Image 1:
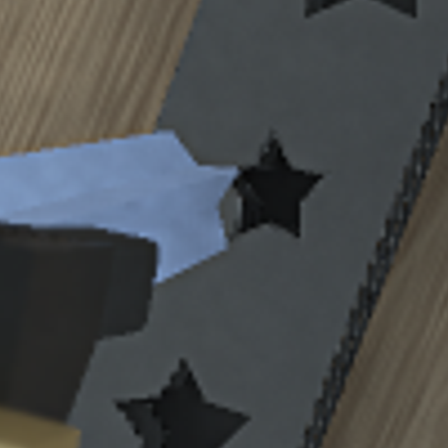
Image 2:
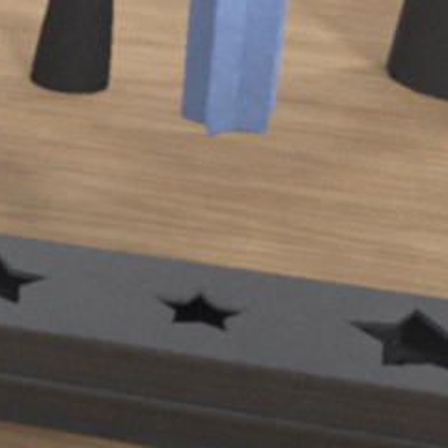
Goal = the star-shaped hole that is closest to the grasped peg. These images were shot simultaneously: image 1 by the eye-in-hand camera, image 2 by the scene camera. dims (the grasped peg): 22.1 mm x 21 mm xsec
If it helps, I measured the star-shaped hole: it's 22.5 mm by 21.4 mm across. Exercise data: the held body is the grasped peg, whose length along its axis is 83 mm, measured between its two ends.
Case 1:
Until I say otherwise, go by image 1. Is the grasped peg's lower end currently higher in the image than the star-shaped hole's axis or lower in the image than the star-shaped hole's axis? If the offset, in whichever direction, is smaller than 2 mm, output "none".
lower
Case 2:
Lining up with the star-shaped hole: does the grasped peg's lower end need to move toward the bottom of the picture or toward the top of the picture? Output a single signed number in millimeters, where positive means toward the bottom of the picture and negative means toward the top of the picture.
-2.6
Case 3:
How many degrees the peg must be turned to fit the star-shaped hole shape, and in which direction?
10° clockwise
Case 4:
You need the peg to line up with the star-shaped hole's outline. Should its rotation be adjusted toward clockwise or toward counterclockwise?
It should be adjusted toward clockwise.
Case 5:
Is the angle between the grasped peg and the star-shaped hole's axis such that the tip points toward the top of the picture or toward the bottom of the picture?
up
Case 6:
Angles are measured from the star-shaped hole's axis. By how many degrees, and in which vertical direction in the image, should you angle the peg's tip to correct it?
7° down
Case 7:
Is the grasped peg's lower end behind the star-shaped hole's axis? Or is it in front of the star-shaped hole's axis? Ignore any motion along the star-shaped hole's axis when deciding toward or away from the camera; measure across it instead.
behind
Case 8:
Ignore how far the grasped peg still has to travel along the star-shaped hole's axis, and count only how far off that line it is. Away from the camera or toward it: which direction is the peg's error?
Away from the camera.
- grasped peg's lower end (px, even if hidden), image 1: (182, 198)
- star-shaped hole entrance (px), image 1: (270, 191)
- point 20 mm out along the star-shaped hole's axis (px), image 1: (243, 188)
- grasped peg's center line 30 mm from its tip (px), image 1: (115, 219)
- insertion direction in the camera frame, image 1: [0.26, 0.00, 0.97]
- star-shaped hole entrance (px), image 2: (200, 309)
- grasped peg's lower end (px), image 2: (229, 121)
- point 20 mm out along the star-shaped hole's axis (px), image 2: (216, 238)
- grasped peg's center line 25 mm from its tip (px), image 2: (239, 18)
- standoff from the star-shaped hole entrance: 49.8 mm
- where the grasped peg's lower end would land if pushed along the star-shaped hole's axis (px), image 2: (188, 305)
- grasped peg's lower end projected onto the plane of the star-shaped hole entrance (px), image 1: (260, 202)
